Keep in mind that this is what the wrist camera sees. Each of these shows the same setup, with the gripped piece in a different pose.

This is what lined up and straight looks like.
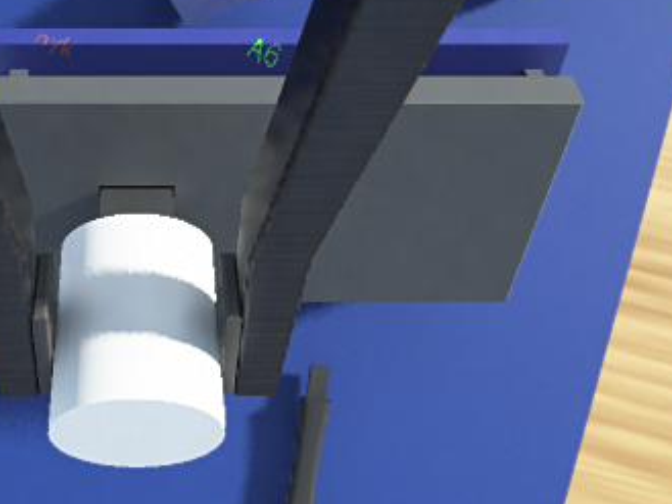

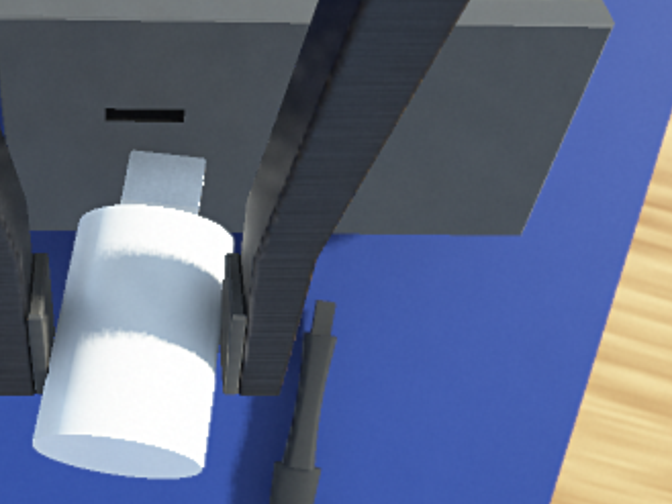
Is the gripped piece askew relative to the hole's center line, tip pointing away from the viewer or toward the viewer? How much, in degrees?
13° toward
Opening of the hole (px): (144, 115)
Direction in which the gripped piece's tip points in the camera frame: [0.15, -0.89, 0.42]

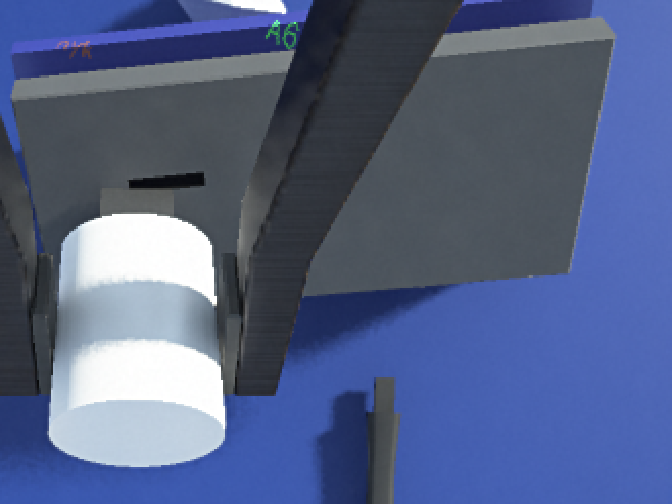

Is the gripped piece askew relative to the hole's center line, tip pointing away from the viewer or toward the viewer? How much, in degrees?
8° toward
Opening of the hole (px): (166, 182)
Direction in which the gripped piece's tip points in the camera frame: [0.00, -0.75, 0.66]

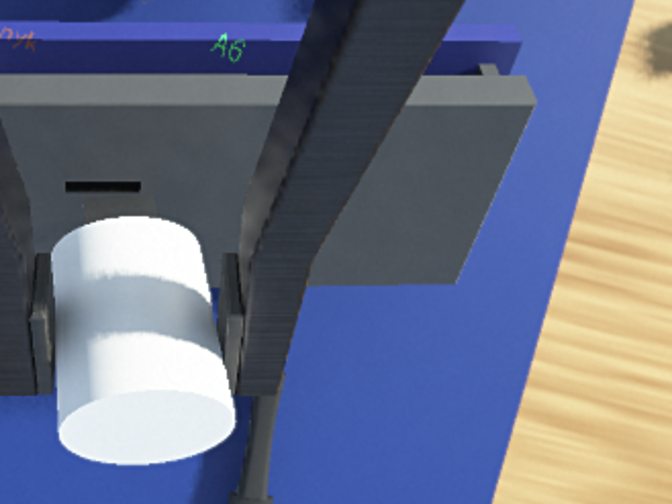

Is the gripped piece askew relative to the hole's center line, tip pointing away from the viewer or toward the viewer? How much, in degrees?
7° away
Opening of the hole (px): (103, 187)
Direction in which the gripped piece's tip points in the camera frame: [-0.09, -0.71, 0.70]

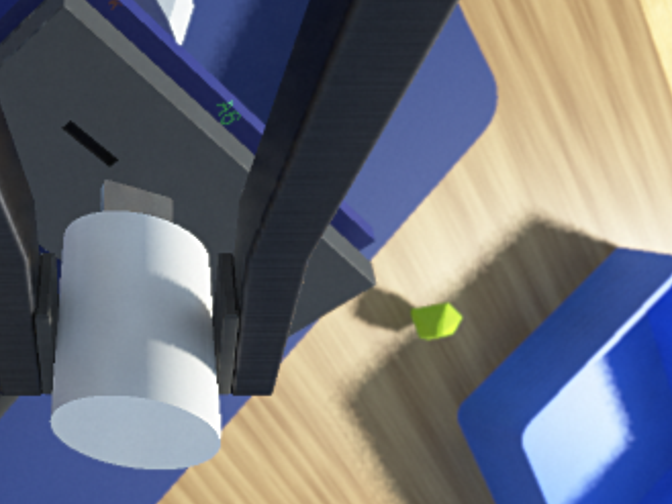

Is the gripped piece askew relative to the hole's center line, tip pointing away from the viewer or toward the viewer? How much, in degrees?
0°
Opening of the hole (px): (90, 144)
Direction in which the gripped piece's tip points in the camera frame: [0.00, -0.75, 0.66]

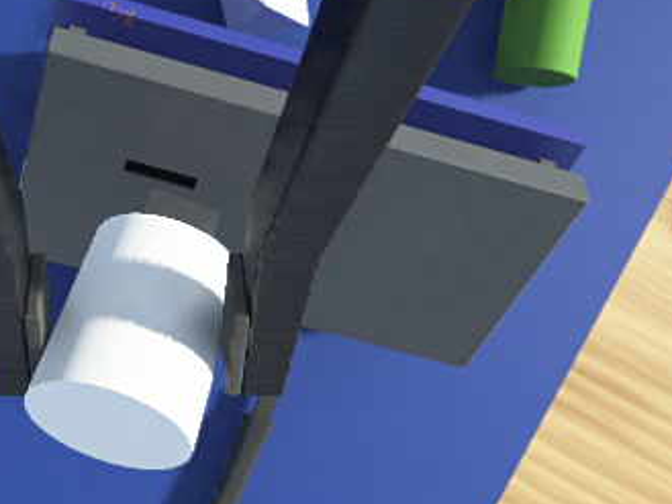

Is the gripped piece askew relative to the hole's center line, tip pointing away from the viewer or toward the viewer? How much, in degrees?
1° away
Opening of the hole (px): (160, 174)
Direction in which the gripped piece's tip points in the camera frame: [0.24, -0.69, 0.68]

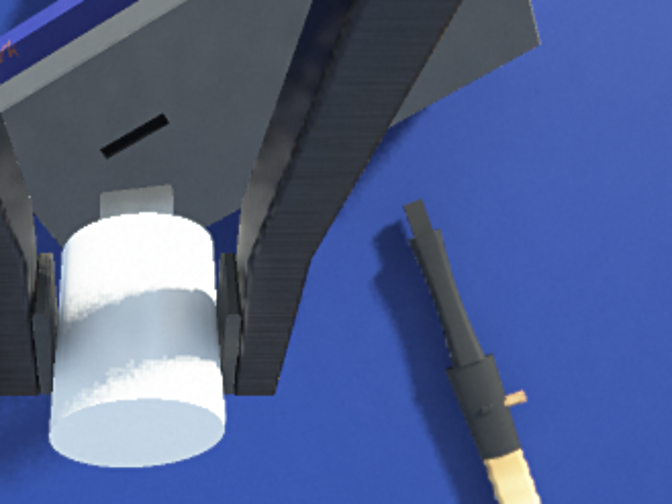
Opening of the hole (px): (134, 136)
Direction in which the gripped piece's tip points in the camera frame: [0.00, -0.75, 0.66]

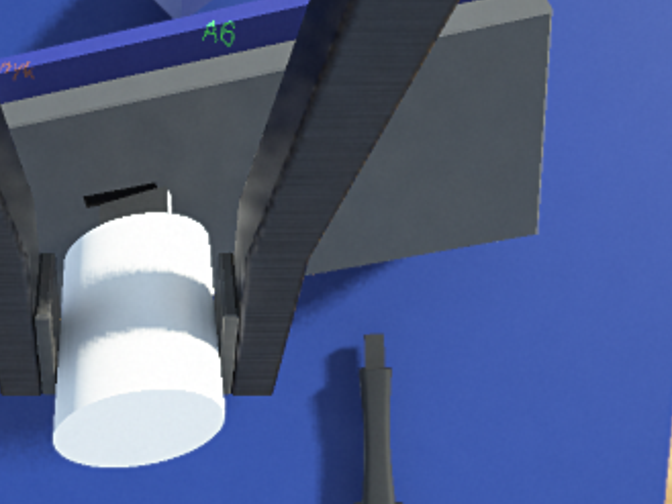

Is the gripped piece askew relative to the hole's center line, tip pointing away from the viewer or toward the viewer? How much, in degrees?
2° away
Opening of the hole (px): (120, 195)
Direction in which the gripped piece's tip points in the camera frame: [-0.01, -0.72, 0.70]
